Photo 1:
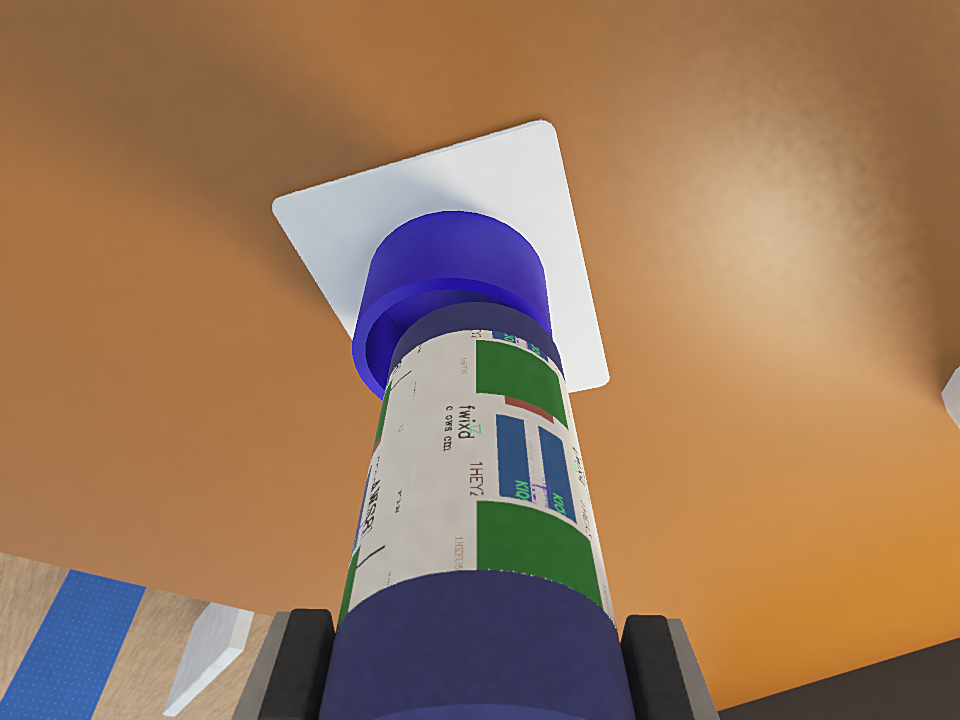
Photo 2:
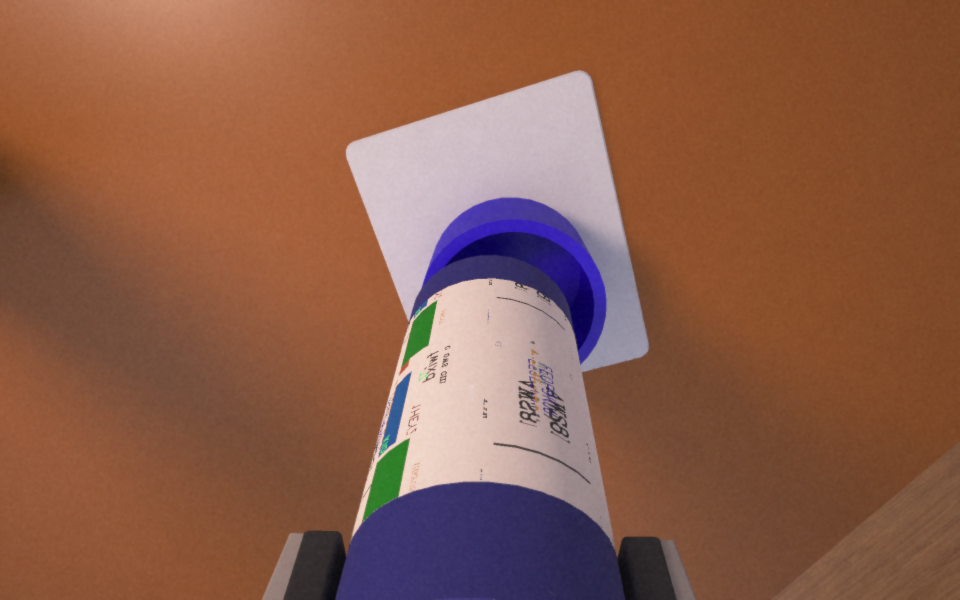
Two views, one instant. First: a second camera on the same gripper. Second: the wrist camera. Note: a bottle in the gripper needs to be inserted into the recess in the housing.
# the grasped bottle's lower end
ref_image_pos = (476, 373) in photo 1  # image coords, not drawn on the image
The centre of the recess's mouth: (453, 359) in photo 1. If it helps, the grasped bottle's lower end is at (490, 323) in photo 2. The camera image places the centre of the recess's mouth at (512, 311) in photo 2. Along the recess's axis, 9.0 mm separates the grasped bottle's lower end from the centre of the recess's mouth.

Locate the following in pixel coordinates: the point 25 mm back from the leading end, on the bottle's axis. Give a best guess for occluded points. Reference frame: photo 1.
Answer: (476, 419)
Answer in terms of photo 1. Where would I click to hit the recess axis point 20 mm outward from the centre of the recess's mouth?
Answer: (451, 399)
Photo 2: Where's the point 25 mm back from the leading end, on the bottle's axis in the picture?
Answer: (489, 363)
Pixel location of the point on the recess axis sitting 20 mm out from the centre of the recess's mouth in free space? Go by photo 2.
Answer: (514, 332)
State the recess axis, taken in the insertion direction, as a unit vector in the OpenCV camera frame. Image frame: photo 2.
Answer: [0.02, -0.36, 0.93]
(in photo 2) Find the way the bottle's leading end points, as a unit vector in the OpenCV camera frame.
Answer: [0.03, -0.51, 0.86]
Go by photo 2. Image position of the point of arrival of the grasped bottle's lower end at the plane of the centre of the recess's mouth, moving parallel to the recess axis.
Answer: (490, 314)
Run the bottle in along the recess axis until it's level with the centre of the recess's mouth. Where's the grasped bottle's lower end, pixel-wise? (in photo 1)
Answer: (476, 356)
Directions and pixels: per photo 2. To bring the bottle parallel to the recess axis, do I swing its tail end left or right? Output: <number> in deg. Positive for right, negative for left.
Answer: 1
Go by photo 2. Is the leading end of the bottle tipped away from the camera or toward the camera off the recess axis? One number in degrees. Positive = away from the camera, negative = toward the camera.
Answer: -9
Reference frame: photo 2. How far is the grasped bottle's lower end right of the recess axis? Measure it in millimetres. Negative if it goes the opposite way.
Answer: -8.7
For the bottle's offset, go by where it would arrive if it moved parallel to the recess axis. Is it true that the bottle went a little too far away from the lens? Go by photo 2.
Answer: Yes
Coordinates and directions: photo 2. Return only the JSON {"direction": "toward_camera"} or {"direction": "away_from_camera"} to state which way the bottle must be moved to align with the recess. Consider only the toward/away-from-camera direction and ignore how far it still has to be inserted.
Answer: {"direction": "toward_camera"}
